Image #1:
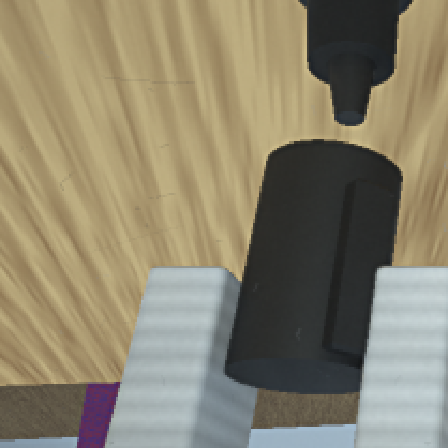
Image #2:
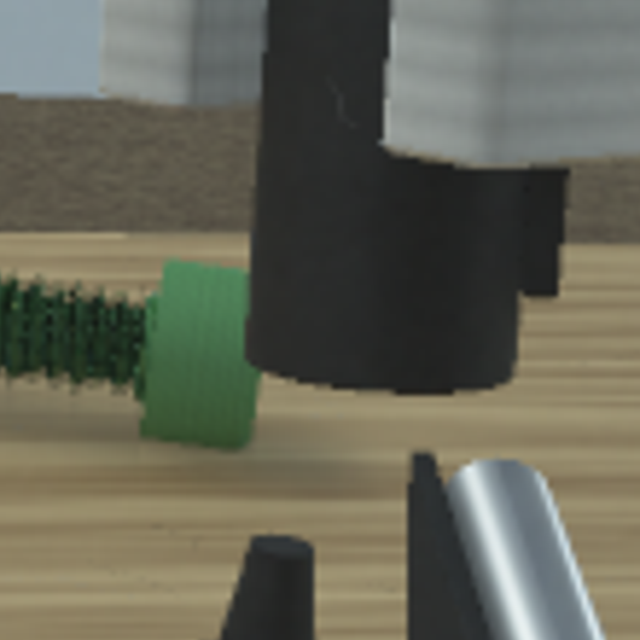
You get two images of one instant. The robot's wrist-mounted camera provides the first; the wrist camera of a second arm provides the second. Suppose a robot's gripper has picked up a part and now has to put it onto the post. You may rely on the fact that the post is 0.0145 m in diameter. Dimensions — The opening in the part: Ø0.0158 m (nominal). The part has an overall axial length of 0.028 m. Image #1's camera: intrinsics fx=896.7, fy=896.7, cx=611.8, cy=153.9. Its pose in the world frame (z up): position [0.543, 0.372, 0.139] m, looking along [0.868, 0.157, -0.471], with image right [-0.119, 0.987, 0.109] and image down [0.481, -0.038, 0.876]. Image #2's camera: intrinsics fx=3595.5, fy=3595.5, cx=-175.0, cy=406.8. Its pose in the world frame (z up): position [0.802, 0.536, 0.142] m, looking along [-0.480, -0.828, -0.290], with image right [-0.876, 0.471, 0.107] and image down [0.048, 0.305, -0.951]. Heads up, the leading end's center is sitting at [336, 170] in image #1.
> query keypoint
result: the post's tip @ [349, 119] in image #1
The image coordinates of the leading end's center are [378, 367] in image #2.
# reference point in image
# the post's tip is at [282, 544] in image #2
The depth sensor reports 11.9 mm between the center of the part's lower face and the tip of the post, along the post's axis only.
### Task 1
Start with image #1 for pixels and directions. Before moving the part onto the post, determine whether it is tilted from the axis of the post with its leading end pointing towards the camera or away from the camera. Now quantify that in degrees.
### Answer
Towards, 2°
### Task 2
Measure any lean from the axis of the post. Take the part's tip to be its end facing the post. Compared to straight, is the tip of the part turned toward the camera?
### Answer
Yes
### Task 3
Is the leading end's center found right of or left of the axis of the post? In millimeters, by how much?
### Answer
Left, 2 mm
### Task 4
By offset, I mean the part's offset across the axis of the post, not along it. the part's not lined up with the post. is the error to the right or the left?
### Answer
to the left
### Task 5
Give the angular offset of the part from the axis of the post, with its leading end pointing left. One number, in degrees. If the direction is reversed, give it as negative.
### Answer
-6
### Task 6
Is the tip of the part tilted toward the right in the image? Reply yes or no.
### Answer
yes
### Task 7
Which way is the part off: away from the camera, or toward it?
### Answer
toward
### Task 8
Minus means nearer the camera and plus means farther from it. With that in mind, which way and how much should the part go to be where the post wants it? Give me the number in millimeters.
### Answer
+6 mm
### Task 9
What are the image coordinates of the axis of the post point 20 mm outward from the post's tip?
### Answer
[345, 243]
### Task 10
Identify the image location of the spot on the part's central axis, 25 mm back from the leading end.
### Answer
[306, 351]
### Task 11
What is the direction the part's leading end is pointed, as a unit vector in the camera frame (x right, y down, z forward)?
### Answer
[0.00, -0.88, 0.47]
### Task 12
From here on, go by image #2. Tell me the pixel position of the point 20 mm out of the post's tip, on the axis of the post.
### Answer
[327, 255]
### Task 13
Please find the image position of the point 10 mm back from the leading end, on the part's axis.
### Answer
[389, 219]
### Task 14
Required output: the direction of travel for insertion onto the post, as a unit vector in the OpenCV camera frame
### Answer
[-0.11, 0.95, 0.29]
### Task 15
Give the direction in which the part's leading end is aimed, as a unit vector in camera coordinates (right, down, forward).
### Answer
[-0.04, 0.98, 0.21]
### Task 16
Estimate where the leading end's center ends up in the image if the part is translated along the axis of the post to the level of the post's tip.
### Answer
[351, 535]
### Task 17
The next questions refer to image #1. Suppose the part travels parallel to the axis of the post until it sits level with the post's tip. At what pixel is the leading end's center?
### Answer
[339, 96]
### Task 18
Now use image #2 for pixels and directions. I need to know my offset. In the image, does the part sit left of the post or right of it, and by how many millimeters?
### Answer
Right of it, 4 mm
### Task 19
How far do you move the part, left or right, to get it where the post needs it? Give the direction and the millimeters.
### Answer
4 mm left
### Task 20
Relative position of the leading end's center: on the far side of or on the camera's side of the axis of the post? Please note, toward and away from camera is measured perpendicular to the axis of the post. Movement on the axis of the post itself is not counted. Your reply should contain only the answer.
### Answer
Far side
